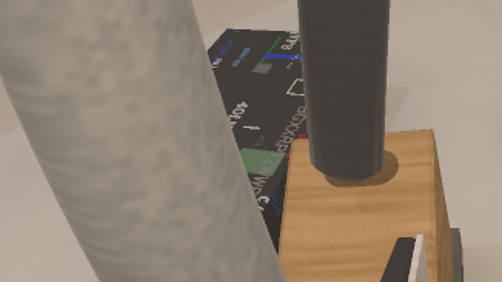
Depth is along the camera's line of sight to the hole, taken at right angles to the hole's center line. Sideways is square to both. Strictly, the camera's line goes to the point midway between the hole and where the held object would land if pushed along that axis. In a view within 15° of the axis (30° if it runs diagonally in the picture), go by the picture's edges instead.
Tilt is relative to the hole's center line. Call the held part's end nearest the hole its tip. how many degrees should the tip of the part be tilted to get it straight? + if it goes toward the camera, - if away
+5.1°
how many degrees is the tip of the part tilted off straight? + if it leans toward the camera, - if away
-5.1°
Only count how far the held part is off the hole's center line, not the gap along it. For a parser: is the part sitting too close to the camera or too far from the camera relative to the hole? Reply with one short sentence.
It is too close to the camera.
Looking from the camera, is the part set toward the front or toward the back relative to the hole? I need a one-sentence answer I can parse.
It is set toward the front.
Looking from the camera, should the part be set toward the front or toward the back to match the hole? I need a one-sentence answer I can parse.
It should be set toward the back.
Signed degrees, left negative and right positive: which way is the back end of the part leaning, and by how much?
+8.9°
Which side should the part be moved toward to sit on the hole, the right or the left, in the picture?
right
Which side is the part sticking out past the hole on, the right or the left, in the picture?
left
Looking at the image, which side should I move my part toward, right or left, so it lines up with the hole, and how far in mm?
Right, 3 mm
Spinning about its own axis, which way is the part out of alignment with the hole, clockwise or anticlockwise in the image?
It's out clockwise.
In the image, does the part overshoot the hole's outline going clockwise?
Yes.
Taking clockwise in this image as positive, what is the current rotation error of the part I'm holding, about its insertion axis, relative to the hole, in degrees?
+5.8°
